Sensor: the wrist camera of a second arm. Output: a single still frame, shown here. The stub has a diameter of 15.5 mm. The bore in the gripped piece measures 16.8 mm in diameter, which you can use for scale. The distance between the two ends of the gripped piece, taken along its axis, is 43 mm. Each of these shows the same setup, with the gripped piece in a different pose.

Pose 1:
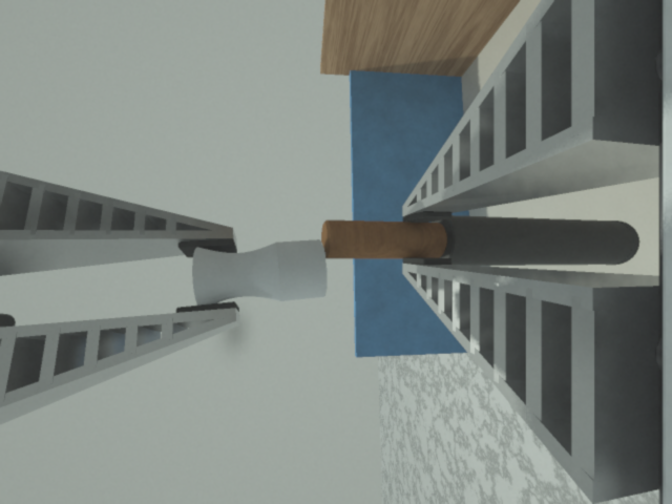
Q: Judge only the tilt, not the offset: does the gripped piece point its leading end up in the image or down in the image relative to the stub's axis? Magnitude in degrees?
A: 4° up
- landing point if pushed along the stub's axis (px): [326, 268]
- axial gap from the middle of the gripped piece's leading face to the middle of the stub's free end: 2 mm

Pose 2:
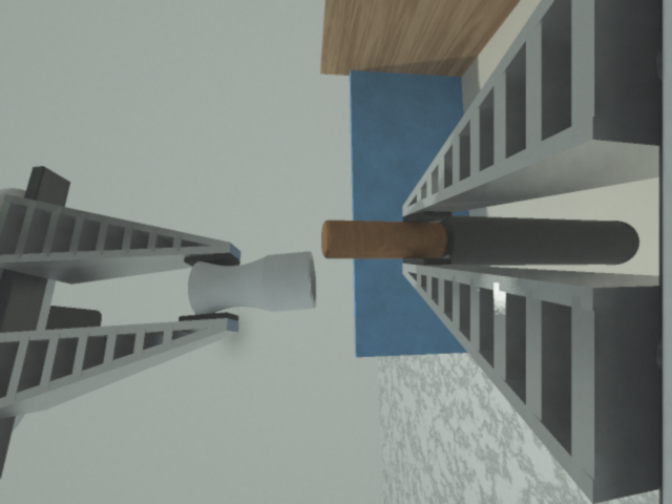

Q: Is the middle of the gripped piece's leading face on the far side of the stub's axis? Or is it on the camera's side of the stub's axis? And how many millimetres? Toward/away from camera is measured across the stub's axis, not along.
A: 4 mm to the camera's side

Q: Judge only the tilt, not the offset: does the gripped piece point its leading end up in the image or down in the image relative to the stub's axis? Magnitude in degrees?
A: 5° up
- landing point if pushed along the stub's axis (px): [326, 279]
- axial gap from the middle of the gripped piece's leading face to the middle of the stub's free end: 5 mm

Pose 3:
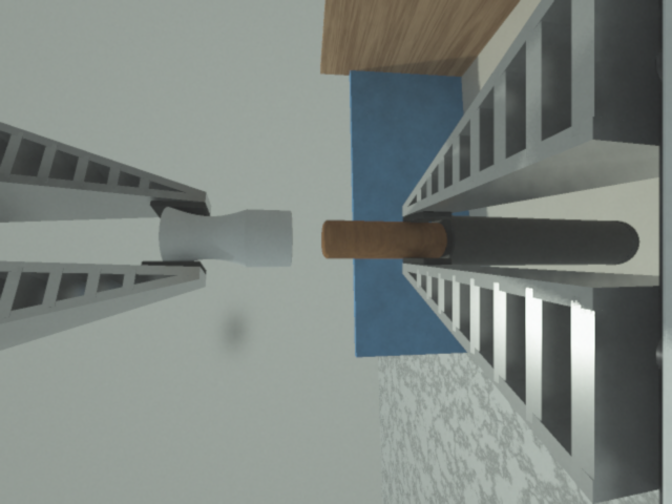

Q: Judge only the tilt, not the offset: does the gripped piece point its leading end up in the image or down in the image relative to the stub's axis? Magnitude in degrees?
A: 0°
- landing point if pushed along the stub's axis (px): [324, 239]
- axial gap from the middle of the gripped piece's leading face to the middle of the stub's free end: 13 mm

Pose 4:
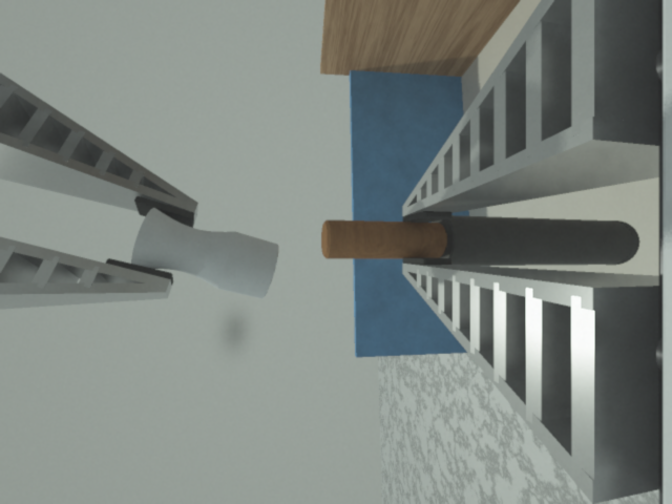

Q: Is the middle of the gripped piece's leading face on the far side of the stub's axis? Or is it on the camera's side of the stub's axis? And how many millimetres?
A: 1 mm to the far side

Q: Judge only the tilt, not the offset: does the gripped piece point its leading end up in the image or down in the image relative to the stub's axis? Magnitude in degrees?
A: 16° down
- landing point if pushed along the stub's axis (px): [323, 270]
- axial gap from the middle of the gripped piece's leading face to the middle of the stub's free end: 21 mm

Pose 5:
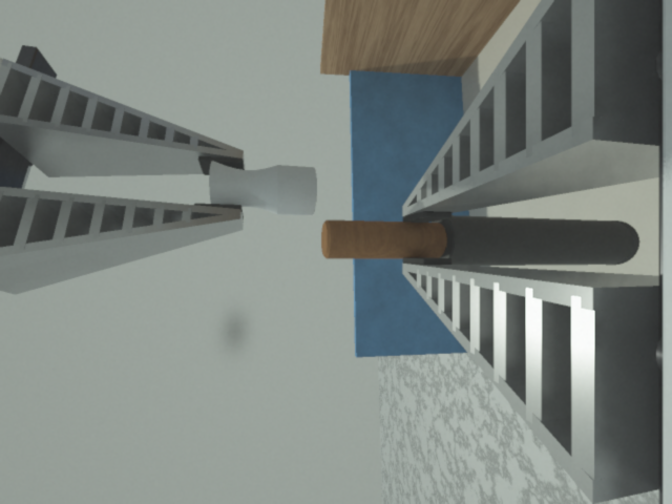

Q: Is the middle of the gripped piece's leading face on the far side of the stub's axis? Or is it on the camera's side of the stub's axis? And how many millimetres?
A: 22 mm to the far side

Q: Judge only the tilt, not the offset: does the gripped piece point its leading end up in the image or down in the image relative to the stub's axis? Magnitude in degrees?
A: 0°
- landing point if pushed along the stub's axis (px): [316, 191]
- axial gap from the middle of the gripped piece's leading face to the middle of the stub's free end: 1 mm

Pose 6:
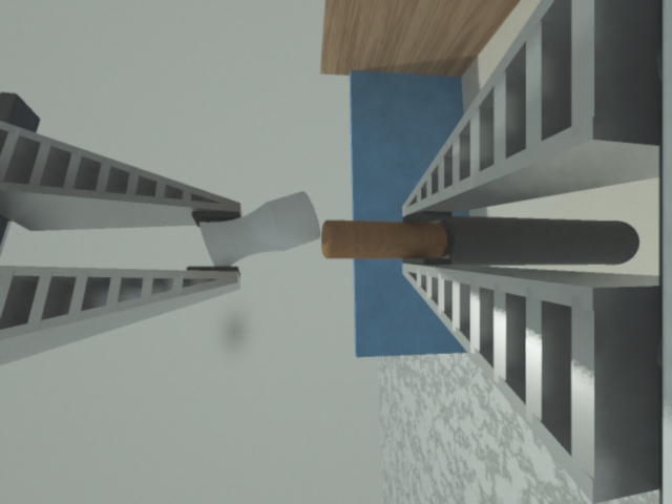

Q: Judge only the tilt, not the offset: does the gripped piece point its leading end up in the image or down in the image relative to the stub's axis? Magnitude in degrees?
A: 19° up
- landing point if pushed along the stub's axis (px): [319, 215]
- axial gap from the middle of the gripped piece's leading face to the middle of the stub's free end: 4 mm

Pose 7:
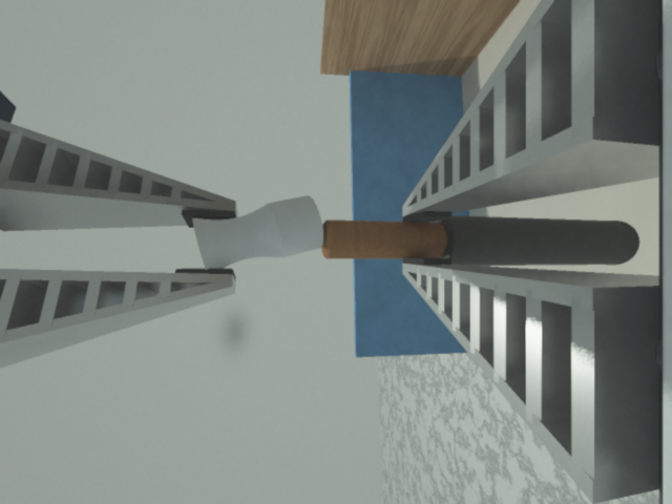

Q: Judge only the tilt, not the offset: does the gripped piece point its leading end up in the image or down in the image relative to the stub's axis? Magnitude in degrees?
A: 14° up
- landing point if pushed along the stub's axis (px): [322, 222]
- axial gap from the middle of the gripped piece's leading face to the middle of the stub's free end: 4 mm
